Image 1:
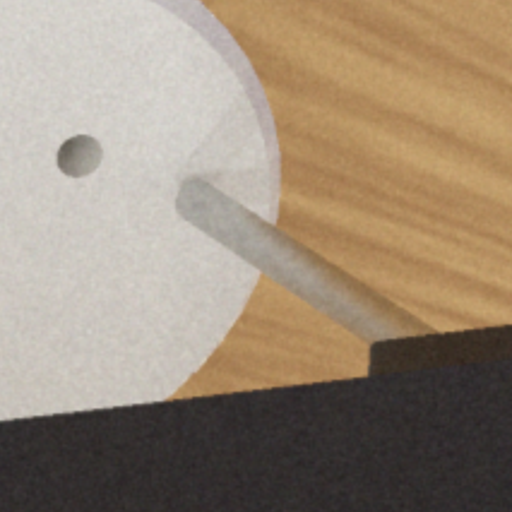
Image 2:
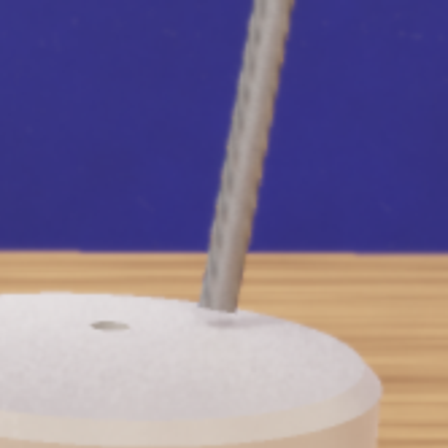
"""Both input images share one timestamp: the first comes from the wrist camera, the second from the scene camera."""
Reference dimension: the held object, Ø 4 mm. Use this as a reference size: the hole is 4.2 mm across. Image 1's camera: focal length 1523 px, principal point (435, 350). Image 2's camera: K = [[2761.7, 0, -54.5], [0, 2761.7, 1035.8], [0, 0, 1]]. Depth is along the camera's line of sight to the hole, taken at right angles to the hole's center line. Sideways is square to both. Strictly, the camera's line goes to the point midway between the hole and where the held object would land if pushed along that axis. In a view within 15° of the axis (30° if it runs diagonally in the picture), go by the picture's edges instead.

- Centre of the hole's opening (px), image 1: (79, 156)
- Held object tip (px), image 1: (193, 199)
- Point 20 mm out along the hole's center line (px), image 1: (160, 277)
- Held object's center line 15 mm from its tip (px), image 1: (293, 265)
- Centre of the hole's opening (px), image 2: (110, 326)
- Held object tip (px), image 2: (217, 310)
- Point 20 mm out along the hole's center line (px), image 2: (121, 127)
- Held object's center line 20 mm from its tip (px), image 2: (253, 111)
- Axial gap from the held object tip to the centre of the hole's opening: 0.002 m
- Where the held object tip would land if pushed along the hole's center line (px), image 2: (215, 325)
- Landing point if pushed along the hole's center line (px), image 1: (187, 191)
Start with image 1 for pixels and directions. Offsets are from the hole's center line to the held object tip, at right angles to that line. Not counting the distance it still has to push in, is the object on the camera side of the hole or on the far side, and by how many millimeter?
On the far side, 10 mm.
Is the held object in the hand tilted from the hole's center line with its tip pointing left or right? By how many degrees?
13 deg left
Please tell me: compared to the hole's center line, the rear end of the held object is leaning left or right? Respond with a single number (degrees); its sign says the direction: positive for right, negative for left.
13
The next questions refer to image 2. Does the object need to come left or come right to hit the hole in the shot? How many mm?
Left, 11 mm
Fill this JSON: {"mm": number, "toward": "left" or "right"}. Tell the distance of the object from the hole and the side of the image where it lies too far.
{"mm": 11, "toward": "right"}
